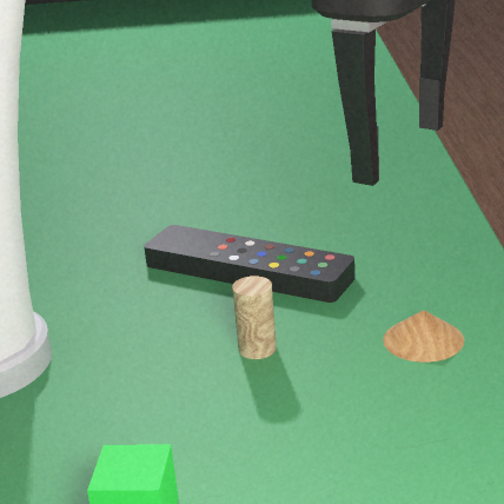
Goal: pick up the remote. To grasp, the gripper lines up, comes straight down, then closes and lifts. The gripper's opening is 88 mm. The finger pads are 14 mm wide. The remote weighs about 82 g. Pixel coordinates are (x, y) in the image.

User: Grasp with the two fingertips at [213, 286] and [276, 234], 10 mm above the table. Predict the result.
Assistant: It's held firmly, and lifts cleanly.
